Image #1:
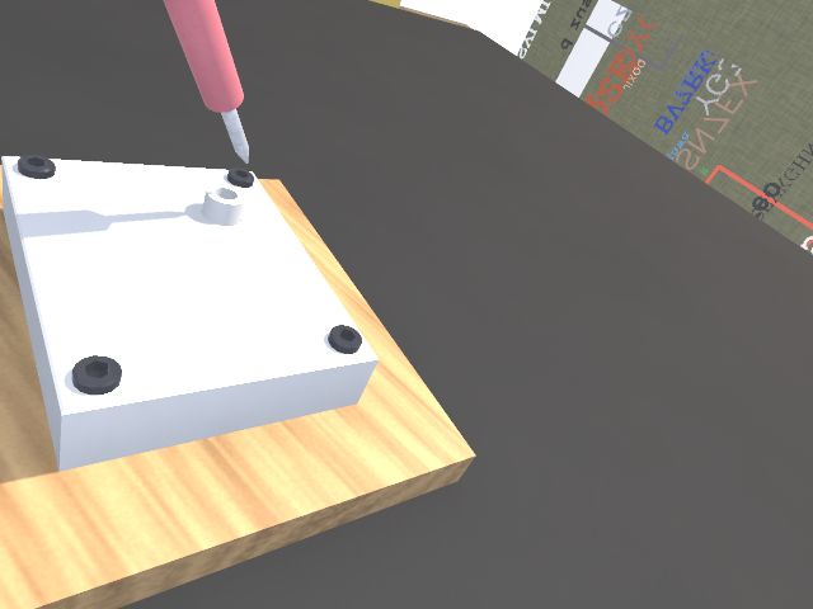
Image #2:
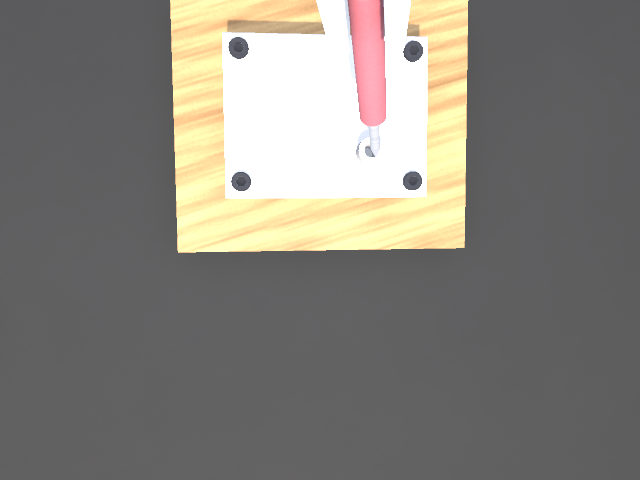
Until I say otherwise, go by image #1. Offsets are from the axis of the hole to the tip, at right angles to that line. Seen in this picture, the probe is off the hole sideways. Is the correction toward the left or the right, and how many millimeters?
Toward the left, 2.8 mm

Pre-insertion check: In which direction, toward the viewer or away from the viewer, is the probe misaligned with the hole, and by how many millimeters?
Away from the viewer, 1.1 mm

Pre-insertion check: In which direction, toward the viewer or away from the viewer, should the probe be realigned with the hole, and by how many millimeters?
Toward the viewer, 1.1 mm

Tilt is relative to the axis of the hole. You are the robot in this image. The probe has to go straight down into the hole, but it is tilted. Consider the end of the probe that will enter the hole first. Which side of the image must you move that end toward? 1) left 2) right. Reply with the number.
1

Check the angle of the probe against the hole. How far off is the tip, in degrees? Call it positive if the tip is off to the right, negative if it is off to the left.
+21°

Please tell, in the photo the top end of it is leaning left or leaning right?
left

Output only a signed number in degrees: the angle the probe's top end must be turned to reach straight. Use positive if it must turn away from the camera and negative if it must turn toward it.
26

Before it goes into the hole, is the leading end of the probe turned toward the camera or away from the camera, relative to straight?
away

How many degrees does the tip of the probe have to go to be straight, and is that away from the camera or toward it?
26°, toward the camera
